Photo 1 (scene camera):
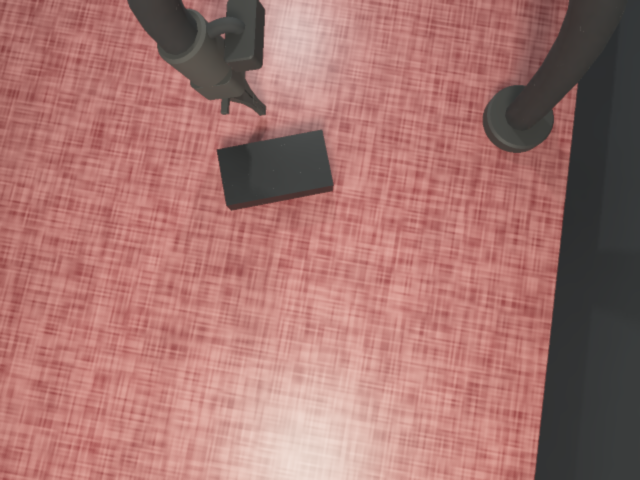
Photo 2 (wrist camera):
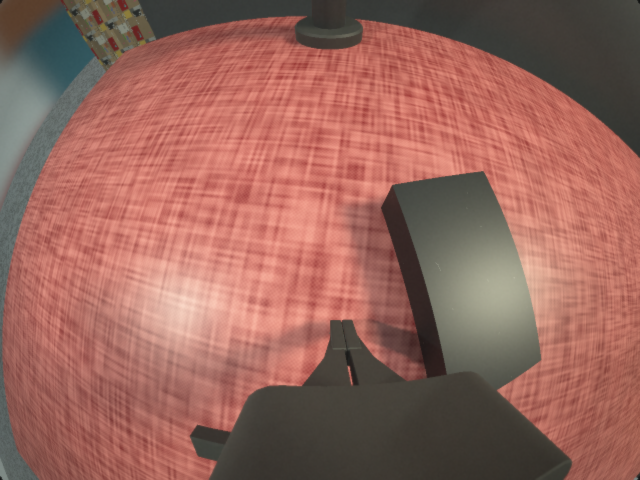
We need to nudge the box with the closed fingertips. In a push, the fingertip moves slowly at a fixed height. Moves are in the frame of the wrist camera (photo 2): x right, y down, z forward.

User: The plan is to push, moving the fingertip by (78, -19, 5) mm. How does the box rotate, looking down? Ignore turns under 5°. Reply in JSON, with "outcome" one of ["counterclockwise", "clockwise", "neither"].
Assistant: {"outcome": "neither"}

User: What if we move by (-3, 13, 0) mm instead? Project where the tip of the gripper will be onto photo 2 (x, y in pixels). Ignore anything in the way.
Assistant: (335, 346)

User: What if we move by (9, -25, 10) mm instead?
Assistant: (354, 281)
